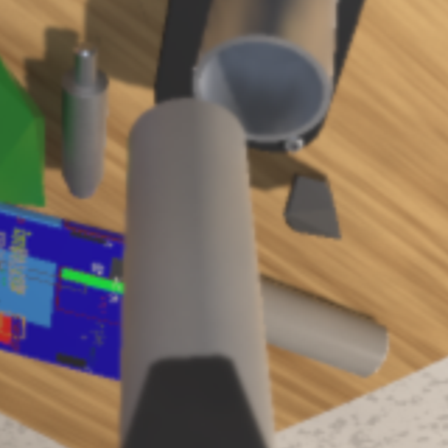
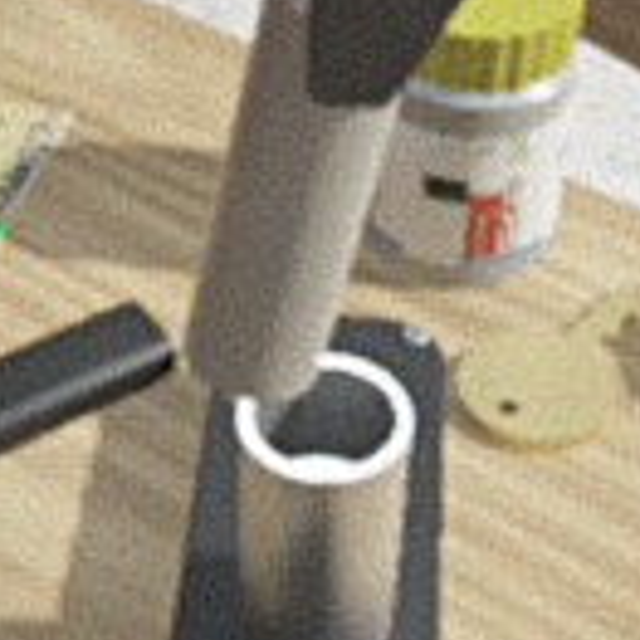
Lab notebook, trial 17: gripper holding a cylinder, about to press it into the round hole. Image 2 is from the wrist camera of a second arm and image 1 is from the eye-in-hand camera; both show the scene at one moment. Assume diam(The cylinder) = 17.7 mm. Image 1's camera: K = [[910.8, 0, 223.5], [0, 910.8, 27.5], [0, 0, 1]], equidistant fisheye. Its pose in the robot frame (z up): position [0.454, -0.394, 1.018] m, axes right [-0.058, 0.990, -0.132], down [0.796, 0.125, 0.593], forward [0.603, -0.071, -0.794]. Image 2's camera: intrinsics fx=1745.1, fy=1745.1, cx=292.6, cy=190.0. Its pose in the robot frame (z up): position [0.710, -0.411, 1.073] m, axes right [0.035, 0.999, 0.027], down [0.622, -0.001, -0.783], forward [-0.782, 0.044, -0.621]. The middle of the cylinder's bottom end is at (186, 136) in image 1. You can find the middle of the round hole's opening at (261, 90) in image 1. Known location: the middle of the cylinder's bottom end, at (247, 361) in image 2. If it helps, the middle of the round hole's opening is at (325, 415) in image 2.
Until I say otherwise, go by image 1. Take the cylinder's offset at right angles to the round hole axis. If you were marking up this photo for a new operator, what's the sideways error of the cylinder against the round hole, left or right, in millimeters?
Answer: Left, 10 mm
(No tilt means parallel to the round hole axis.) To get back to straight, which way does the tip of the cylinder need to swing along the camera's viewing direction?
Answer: Toward the camera
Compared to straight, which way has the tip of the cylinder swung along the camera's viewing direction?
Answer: Away from the camera
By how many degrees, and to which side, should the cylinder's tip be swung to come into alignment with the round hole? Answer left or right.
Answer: 10 degrees, right
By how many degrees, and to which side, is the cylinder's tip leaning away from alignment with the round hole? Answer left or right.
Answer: 10 degrees, left
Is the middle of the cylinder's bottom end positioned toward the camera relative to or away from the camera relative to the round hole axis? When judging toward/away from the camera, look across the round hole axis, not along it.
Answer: away
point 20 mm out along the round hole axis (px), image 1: (247, 180)
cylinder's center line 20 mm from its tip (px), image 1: (189, 235)
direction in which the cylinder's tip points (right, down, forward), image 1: [-0.05, -0.58, 0.81]
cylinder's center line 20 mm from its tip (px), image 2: (279, 239)
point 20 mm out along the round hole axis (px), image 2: (331, 302)
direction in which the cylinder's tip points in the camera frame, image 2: [-0.21, 0.79, 0.58]
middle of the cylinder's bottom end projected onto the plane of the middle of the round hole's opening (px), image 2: (246, 423)
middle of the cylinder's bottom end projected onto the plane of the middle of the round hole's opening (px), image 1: (197, 88)
